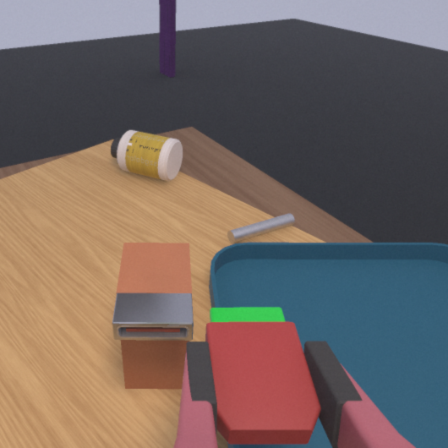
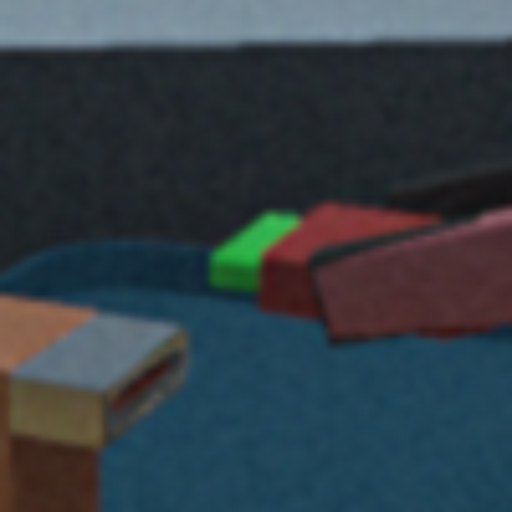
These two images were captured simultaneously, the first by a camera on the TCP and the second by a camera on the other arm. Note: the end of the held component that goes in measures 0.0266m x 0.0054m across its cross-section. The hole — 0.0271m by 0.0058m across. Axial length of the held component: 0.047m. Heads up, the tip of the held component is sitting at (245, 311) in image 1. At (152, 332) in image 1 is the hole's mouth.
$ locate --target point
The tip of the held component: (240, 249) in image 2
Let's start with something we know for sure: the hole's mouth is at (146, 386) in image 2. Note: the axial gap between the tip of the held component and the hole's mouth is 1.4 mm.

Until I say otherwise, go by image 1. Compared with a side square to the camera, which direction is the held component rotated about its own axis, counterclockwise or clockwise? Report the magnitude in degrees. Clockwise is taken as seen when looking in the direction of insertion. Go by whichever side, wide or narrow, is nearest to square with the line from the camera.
Clockwise, 13 degrees
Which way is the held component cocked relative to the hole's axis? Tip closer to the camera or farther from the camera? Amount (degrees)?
0 degrees
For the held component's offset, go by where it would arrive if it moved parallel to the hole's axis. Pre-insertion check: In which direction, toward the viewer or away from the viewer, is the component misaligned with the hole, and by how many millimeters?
Toward the viewer, 10.1 mm
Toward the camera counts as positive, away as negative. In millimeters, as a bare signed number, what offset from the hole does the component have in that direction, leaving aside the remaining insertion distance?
10.1
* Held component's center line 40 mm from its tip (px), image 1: (265, 414)
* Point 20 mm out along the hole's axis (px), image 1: (150, 376)
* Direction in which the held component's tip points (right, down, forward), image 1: [0.01, -0.57, 0.82]
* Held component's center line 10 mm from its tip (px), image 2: (295, 257)
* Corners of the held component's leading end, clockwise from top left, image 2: (210, 256), (269, 213), (268, 242), (209, 287)
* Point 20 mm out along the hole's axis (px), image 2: (264, 407)
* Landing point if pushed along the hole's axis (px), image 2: (232, 248)
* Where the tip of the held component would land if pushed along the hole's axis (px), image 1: (244, 309)
